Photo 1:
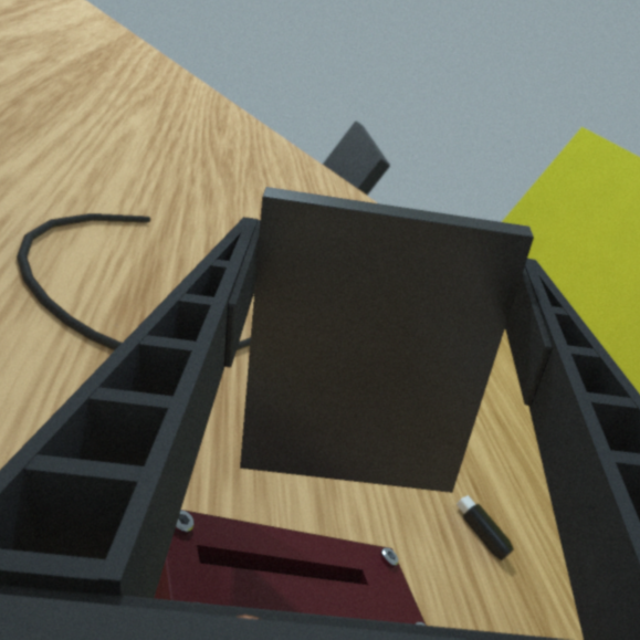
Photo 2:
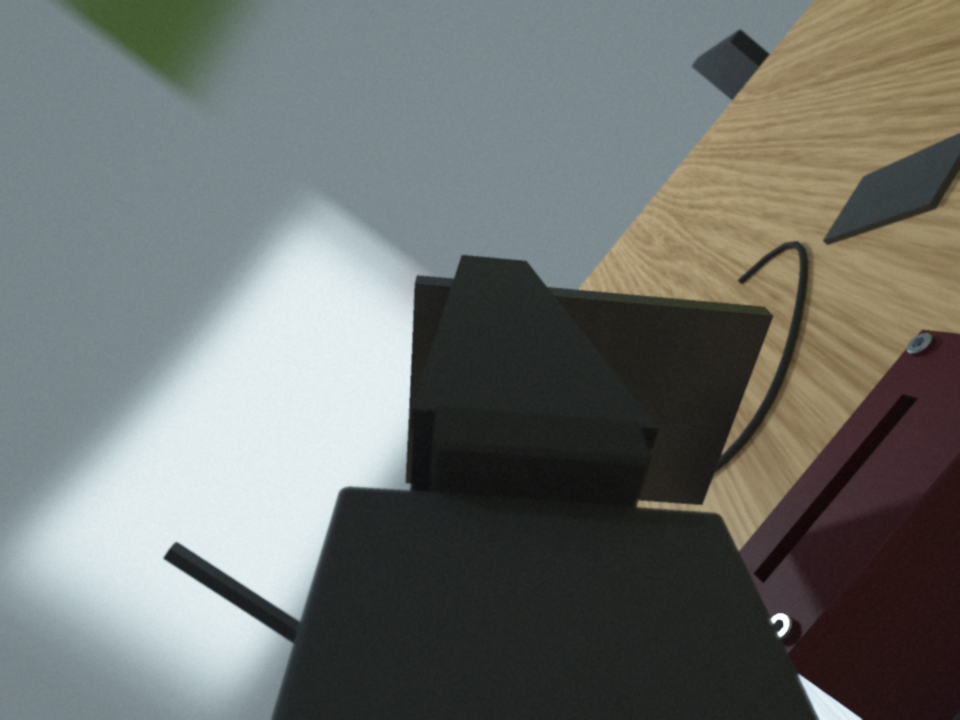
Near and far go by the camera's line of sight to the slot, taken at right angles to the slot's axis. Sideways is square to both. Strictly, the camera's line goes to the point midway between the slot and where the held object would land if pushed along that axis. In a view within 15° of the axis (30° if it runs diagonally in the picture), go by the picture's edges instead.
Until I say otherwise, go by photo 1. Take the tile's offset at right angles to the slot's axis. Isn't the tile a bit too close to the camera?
No

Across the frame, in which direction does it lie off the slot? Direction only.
left

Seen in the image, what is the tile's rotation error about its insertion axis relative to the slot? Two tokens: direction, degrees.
clockwise 22

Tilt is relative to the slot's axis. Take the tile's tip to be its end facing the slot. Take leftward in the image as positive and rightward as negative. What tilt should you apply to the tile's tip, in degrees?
20°

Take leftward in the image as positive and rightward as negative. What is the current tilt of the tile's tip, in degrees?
-20°

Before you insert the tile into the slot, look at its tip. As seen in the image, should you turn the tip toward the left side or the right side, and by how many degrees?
The left side, 20 degrees

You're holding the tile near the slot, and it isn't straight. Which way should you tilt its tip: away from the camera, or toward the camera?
toward
